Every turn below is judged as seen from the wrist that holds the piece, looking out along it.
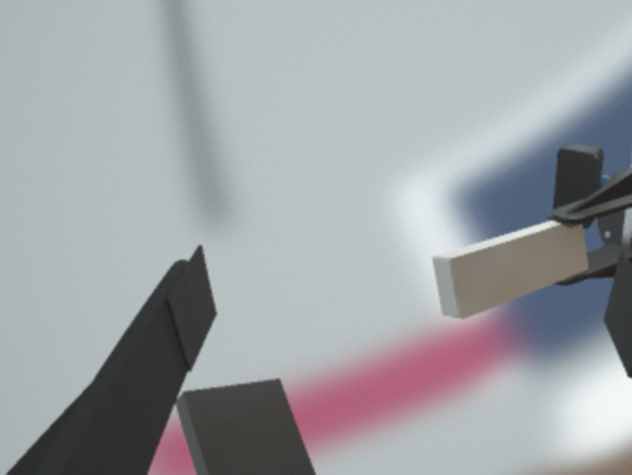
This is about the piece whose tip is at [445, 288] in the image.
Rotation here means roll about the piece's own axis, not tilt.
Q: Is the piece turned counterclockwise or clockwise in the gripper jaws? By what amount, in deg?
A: Clockwise, 19°
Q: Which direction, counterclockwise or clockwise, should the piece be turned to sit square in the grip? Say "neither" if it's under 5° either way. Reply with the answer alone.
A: Counterclockwise
